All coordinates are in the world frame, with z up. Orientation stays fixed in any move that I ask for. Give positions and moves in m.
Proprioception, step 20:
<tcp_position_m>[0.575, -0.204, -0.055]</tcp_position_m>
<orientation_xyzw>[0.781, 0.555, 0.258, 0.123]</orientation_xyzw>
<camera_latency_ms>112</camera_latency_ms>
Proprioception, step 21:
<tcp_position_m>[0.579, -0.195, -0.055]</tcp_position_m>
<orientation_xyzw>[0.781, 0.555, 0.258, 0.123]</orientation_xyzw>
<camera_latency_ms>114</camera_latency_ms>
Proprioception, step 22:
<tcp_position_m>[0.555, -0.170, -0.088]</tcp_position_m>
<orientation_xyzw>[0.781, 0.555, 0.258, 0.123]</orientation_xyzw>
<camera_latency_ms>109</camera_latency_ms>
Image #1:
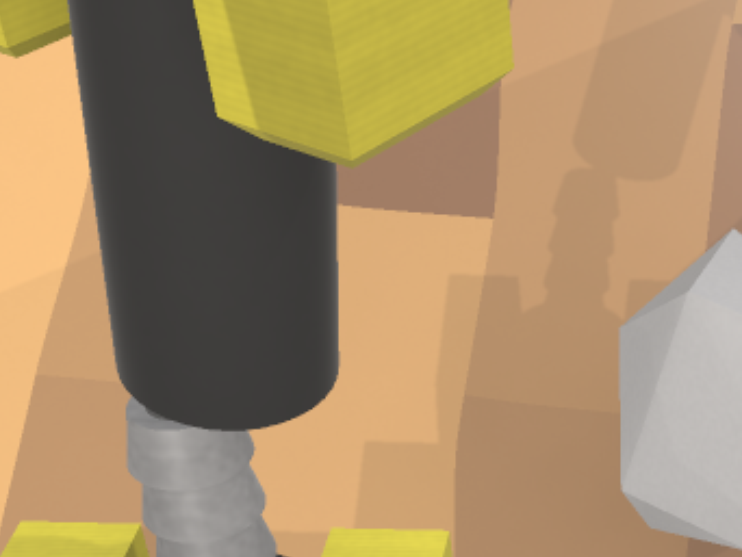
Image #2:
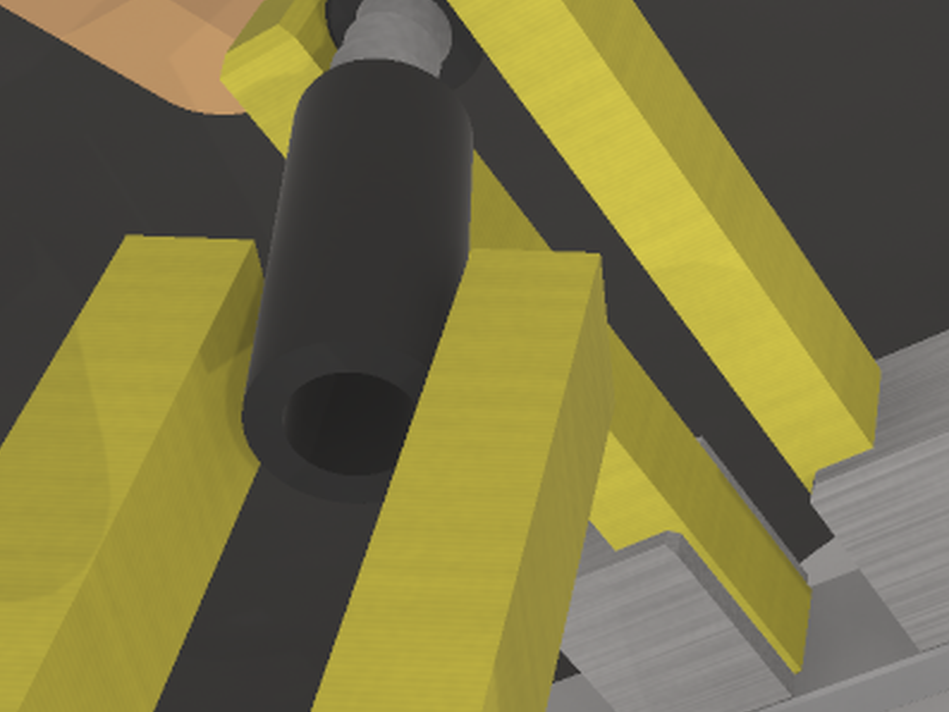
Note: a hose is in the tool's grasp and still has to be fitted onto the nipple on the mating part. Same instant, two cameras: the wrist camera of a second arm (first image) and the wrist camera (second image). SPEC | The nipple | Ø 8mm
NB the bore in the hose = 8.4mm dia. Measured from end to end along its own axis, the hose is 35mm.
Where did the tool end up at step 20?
[0.575, -0.204, -0.055]
